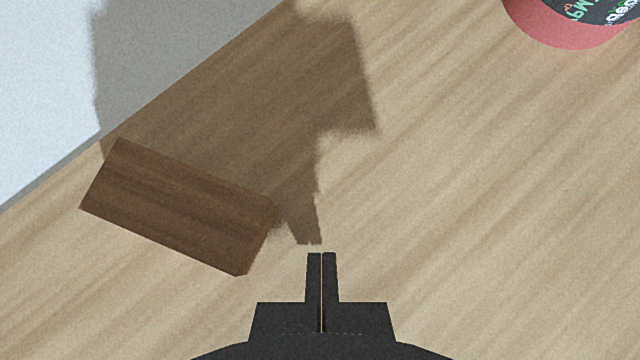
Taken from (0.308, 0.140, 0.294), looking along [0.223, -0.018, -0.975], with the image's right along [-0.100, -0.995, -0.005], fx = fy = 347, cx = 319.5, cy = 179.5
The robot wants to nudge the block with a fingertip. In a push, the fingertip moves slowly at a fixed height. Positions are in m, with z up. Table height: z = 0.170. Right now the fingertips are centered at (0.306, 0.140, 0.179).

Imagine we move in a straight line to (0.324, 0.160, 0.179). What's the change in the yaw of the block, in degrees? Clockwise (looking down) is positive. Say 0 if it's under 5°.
-9

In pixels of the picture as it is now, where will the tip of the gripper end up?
(255, 214)

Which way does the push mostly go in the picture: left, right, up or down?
left

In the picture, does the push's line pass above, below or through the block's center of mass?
Above it
